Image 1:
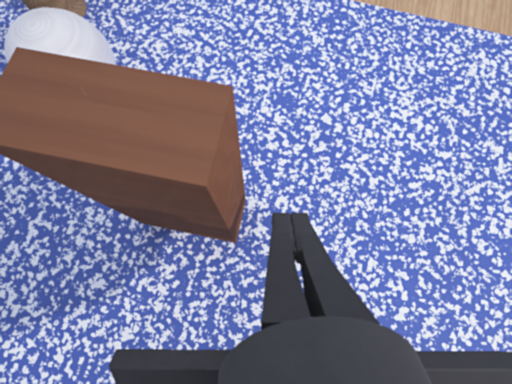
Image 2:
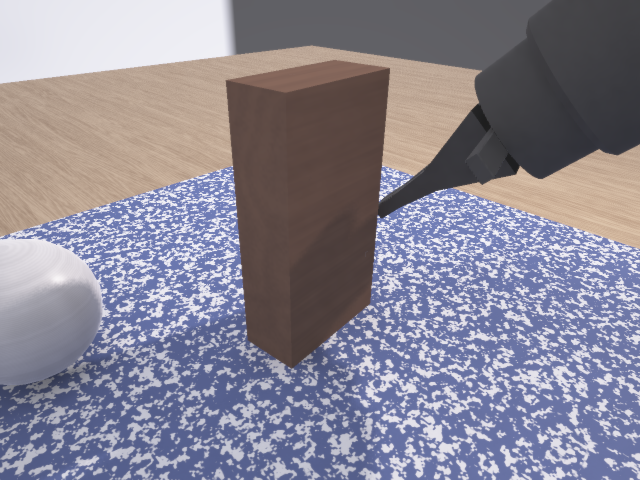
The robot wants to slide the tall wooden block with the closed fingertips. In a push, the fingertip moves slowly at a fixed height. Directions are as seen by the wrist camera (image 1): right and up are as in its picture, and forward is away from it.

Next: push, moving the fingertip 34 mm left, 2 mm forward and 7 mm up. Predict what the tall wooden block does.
It slides along with almost no turn.
